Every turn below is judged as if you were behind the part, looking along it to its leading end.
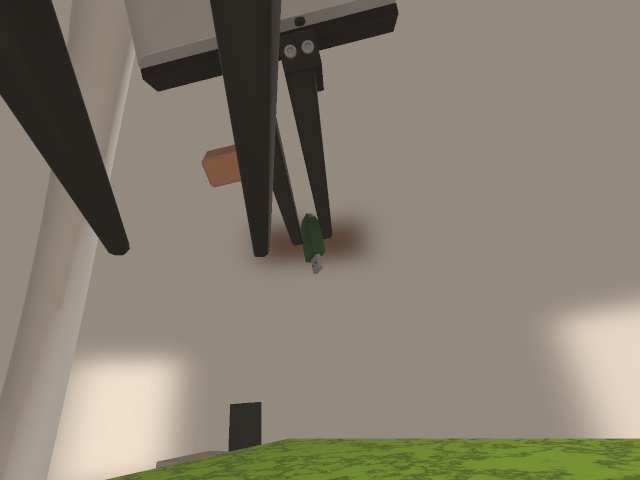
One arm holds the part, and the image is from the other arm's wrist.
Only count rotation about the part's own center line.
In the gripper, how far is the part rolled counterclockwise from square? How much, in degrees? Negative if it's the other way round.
30.2
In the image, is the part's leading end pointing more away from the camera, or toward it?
Toward
